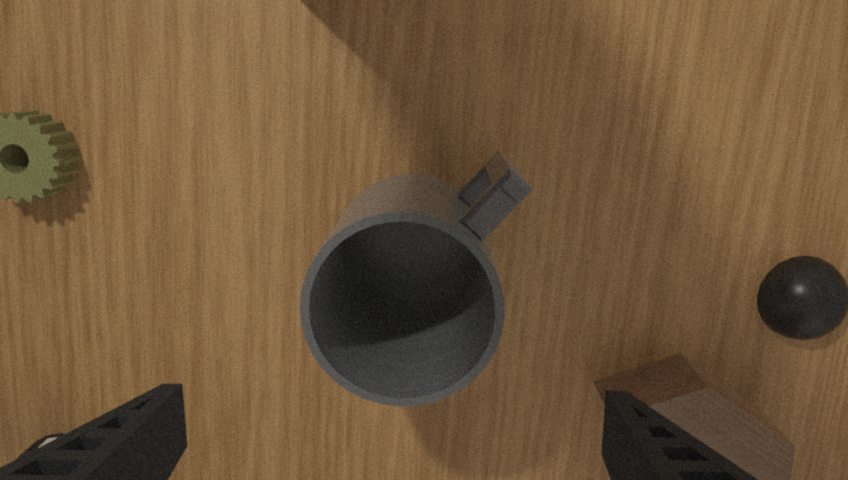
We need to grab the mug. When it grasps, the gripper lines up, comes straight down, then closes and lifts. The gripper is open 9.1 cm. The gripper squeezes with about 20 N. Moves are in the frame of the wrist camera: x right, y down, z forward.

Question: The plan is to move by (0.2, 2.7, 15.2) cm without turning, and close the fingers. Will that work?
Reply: No.

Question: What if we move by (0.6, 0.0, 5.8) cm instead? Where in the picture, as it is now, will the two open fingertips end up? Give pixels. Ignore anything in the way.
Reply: (271, 367) and (574, 371)

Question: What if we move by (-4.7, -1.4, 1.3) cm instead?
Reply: (5, 340) and (388, 345)

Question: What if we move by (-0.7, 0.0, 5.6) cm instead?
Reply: (224, 368) and (530, 373)

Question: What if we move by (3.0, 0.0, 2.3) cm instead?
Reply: (334, 392) and (701, 398)

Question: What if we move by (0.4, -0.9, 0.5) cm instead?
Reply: (209, 368) and (613, 374)

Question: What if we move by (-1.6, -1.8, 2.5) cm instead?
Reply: (155, 318) and (515, 323)

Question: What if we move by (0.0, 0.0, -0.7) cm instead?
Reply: (173, 423) and (611, 430)
